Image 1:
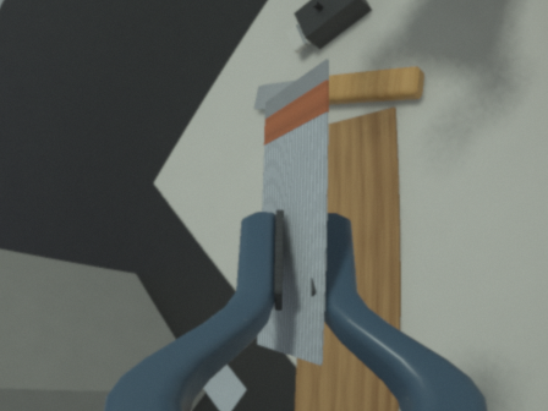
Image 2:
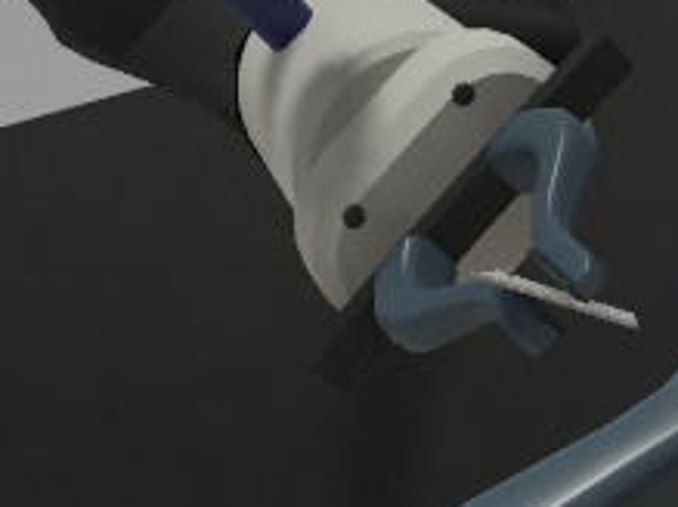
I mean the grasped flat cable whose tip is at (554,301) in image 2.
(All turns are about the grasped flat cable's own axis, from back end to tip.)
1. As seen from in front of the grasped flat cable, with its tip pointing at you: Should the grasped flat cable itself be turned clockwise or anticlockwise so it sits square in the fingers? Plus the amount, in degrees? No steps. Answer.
24.5° clockwise
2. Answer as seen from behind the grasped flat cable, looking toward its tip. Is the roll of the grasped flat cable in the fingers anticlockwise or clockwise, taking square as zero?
Clockwise
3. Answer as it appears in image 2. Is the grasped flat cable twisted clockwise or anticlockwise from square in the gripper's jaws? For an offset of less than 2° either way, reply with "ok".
Anticlockwise
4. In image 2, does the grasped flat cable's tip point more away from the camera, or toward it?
Toward
